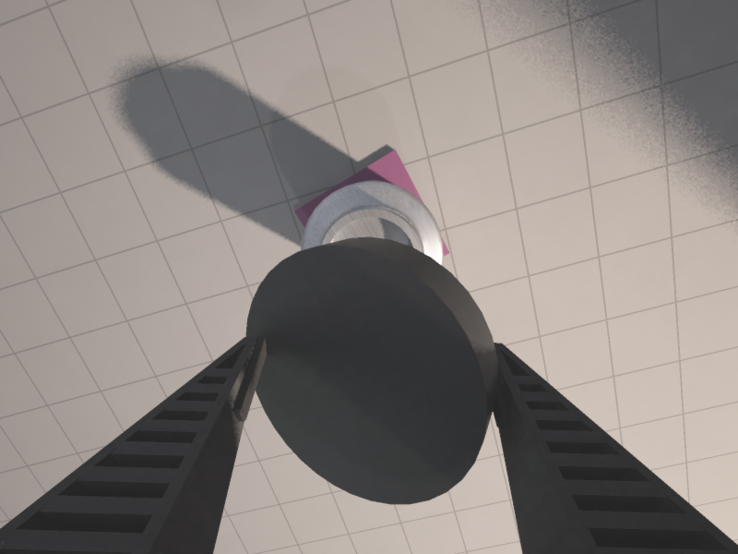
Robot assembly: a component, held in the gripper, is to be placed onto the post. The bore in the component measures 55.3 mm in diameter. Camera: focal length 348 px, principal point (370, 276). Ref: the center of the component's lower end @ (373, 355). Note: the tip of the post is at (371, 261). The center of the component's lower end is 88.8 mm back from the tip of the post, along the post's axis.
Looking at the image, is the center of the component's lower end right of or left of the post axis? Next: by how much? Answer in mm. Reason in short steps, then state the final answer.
Leading end at (373, 355), post at (371, 261)
Gap along the axis ≈ 88.8 mm
Pushed straight on, it lands at (375, 267)
Its miss has a component of 3.9 px right
Scale that way ≈ 2.02 px/mm
Offset = 3.9 / 2.02 = 1.9 mm
Answer: 1.9 mm right
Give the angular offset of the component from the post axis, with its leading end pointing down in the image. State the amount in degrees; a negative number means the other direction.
1
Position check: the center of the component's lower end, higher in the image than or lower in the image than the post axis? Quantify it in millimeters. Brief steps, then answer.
Leading end at (373, 355), post at (371, 261)
Gap along the axis ≈ 88.8 mm
Pushed straight on, it lands at (375, 267)
Its miss has a component of 6.2 px down in the image
Scale that way ≈ 1.96 px/mm
Offset = 6.2 / 1.96 = 3.2 mm
Answer: 3.2 mm lower
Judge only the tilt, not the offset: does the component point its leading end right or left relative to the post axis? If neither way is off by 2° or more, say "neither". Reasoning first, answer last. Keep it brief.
Leading end at (373, 355)
10 mm back along its center line: (353, 373)
If it were straight, that would be at (373, 377)
The difference has a component of 20.0 px left
At about 4.43 px/mm, that's 20.0 / 4.43 = 4.5 mm
Its rear end leans asin(4.5 / 10) = 27° that way, so its leading end points right
Answer: right
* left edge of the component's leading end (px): (282, 332)
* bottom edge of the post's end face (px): (371, 309)
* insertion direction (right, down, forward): [0.02, -0.27, 0.96]
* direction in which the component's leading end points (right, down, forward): [0.47, -0.22, 0.86]
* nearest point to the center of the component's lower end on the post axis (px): (366, 343)
